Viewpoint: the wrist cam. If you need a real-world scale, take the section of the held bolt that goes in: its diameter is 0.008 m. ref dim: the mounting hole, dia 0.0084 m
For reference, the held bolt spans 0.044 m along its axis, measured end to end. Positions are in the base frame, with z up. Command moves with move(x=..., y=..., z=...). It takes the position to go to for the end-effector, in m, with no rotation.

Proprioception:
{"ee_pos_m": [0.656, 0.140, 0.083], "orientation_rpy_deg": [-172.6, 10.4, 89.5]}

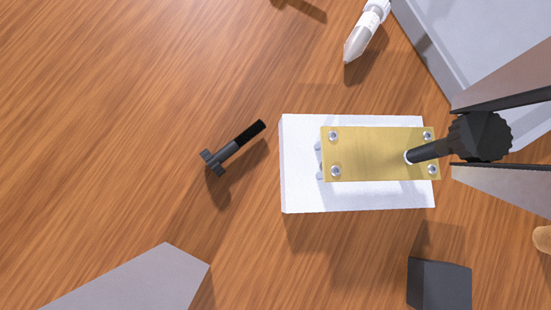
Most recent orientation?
[-172.6, 10.4, 89.5]

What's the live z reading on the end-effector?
0.083

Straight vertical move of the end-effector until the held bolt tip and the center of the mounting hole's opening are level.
move(x=0.656, y=0.140, z=0.081)
